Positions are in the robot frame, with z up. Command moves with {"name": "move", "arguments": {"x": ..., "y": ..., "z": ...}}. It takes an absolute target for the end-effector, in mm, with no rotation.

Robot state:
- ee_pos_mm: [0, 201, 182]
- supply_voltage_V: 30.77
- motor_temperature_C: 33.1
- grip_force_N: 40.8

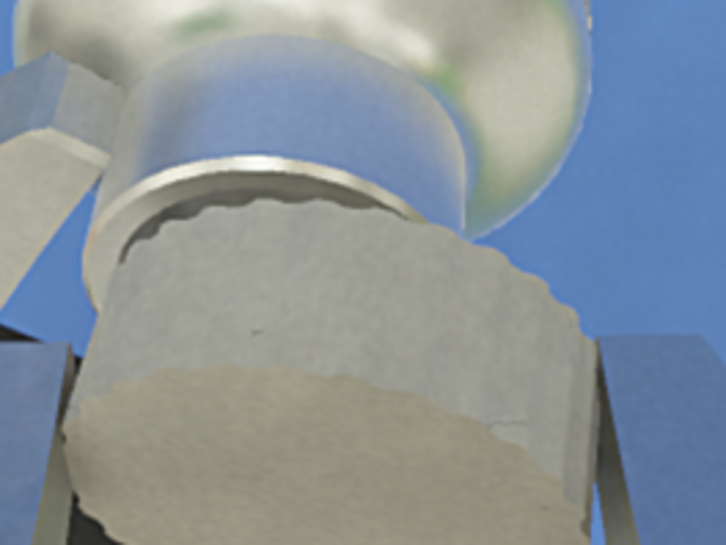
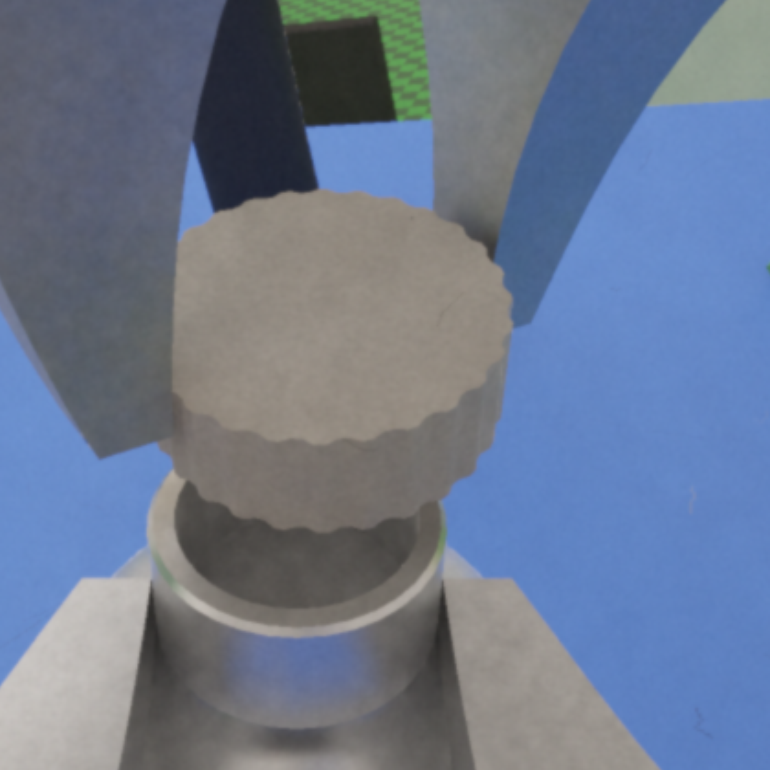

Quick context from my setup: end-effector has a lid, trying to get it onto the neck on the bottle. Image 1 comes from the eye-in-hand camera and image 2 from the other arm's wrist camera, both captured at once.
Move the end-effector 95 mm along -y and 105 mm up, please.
{"name": "move", "arguments": {"x": 0, "y": 106, "z": 287}}
